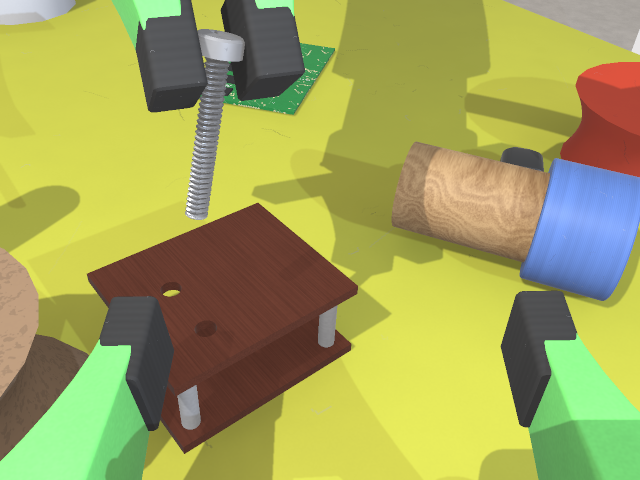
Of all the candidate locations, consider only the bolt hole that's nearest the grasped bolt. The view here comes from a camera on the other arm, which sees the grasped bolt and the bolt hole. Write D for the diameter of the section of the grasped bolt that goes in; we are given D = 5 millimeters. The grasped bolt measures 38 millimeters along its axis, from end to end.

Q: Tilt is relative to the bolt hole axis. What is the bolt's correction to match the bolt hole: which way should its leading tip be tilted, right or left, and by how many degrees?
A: Right, 12 degrees
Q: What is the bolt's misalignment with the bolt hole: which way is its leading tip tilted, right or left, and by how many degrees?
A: Left, 12 degrees
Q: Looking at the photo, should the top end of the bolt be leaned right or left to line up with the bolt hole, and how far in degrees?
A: Left, 12°
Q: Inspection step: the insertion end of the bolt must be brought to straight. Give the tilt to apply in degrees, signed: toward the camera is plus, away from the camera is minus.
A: -11°
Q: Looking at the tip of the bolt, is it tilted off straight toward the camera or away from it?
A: Toward
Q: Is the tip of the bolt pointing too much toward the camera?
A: Yes
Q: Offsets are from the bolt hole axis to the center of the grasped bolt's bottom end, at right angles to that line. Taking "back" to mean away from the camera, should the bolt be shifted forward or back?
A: back
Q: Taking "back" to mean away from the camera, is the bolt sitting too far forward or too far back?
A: too far forward
